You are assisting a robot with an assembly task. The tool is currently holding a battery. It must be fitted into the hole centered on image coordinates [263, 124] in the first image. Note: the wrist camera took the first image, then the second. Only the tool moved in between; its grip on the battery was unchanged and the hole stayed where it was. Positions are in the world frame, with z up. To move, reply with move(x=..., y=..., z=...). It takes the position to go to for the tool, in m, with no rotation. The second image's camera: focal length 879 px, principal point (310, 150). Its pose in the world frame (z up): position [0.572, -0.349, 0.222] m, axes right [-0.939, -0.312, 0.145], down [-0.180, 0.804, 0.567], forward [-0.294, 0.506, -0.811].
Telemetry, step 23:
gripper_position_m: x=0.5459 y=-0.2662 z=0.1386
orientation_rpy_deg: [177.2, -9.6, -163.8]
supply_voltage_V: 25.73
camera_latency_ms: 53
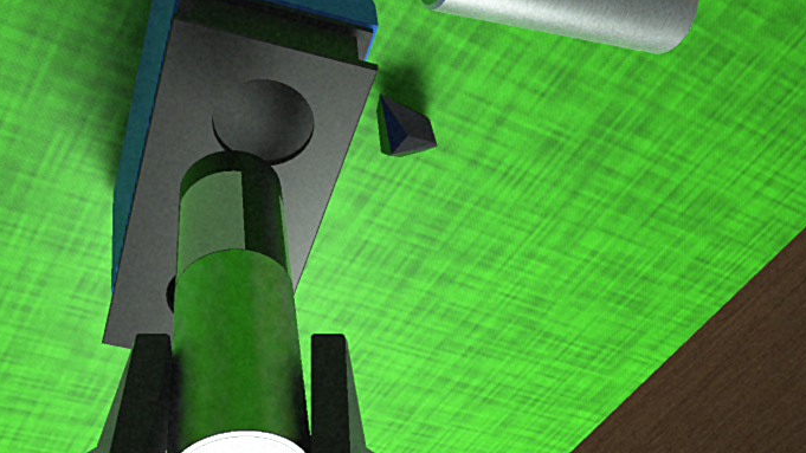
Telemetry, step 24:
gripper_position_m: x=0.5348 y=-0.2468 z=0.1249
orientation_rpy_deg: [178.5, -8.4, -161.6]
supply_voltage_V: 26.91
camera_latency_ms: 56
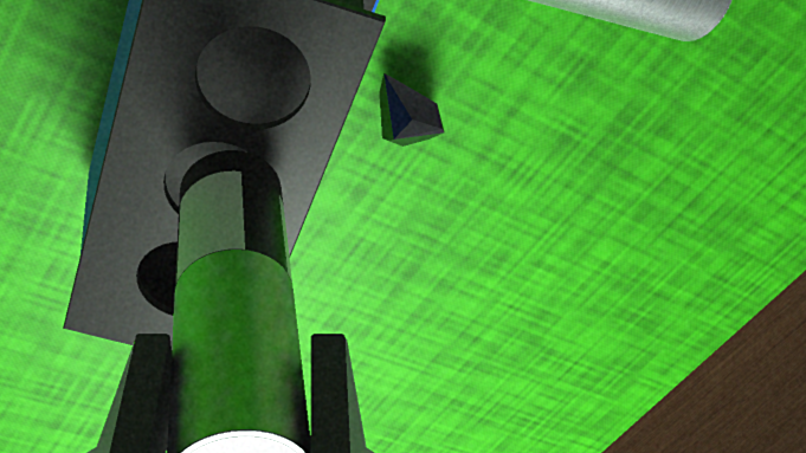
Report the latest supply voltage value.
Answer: 26.91 V

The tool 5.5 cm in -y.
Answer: move(x=0.5348, y=-0.3018, z=0.1249)

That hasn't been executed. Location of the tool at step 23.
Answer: x=0.5459 y=-0.2662 z=0.1386
